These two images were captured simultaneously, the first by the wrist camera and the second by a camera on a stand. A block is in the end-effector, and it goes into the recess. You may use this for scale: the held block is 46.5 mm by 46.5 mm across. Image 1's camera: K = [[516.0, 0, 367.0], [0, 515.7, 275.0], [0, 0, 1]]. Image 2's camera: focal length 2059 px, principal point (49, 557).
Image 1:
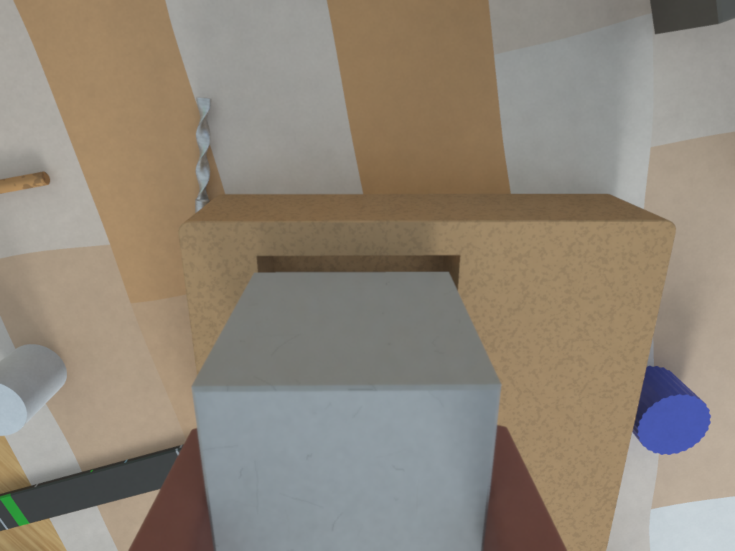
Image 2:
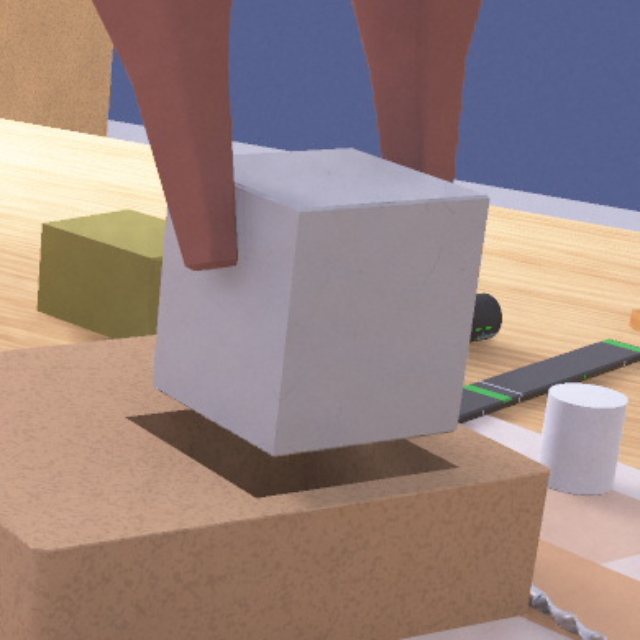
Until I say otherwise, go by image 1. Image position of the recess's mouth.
(359, 346)
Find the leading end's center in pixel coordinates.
(352, 356)
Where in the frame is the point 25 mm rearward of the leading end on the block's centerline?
(351, 415)
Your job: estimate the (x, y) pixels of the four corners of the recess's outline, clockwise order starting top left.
(256, 255), (460, 255), (448, 424), (269, 426)
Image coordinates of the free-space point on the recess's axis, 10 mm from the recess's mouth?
(359, 365)
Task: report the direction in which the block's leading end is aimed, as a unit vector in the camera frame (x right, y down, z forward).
[-0.01, -0.35, 0.94]
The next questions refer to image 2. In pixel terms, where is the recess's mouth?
(289, 441)
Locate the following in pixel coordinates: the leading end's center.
(301, 410)
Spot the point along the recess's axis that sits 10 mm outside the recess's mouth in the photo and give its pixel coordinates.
(293, 397)
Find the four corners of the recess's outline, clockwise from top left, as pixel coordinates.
(125, 417), (317, 393), (459, 467), (256, 498)
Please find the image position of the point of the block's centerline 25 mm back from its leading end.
(314, 296)
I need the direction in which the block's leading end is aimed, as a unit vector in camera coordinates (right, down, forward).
[-0.06, 0.92, 0.39]
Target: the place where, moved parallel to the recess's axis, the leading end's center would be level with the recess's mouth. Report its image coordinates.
(297, 442)
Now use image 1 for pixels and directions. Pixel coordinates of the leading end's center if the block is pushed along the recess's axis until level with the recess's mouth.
(352, 343)
